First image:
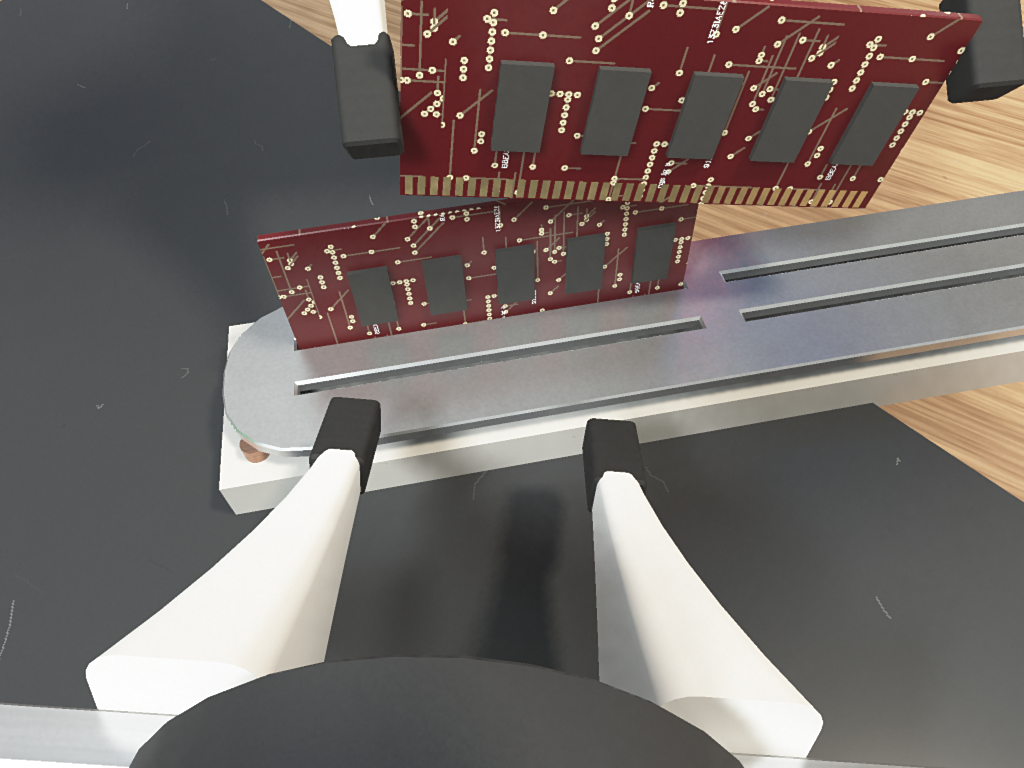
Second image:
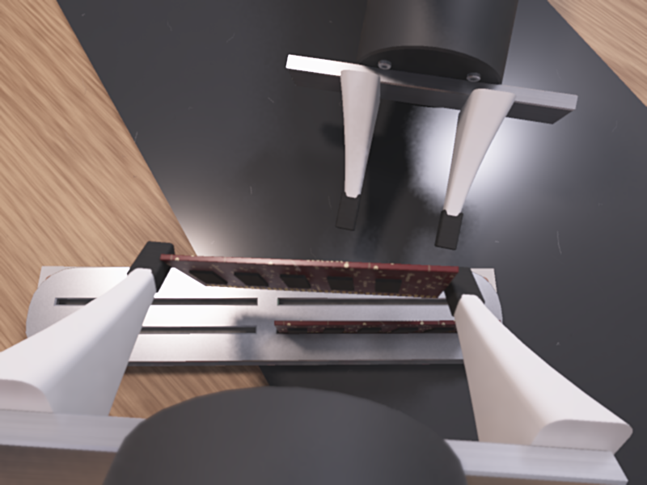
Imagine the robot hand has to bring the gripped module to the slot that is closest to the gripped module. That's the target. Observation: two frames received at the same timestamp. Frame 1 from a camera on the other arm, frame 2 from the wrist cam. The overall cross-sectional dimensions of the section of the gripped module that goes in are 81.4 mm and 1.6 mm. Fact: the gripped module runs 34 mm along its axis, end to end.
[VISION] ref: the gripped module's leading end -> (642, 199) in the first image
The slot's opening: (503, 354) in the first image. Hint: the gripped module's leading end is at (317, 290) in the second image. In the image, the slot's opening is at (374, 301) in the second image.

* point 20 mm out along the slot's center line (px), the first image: (498, 283)
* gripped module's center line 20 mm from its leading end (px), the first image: (677, 93)
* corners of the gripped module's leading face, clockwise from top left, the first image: (411, 189), (851, 203), (854, 209), (411, 196)
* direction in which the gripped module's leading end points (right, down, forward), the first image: [-0.12, 0.60, 0.79]
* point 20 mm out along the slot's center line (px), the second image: (383, 294)
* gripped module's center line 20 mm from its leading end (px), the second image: (310, 276)
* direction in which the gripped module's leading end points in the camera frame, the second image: [0.10, 0.33, 0.94]
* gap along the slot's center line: 33 mm
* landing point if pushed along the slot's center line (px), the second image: (315, 304)
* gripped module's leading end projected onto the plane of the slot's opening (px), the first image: (626, 330)
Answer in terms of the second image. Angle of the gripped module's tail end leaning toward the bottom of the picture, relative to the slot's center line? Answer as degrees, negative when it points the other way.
-2
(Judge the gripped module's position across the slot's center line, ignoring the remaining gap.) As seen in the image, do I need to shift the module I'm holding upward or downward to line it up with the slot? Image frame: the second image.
upward
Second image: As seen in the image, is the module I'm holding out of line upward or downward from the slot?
downward
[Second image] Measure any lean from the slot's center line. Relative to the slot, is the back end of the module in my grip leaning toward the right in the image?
No
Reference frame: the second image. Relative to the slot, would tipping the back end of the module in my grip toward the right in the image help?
Yes
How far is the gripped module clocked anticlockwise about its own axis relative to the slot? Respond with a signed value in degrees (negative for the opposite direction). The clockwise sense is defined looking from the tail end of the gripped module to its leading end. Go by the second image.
-4
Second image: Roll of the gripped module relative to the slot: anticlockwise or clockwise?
clockwise
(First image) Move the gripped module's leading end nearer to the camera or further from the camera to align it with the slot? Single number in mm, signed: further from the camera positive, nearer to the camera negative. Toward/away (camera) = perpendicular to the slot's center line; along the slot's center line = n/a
-7
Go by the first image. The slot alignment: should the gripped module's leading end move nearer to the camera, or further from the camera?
nearer
